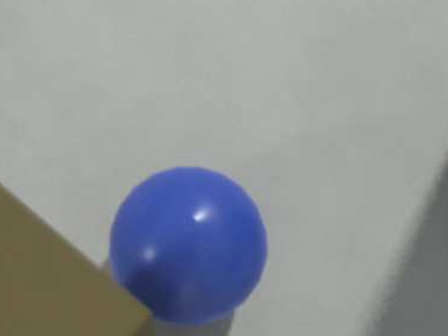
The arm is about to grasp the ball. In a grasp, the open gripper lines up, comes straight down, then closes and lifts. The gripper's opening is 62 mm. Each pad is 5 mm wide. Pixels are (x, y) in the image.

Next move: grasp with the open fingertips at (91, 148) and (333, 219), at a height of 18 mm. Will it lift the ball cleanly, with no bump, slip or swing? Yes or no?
No
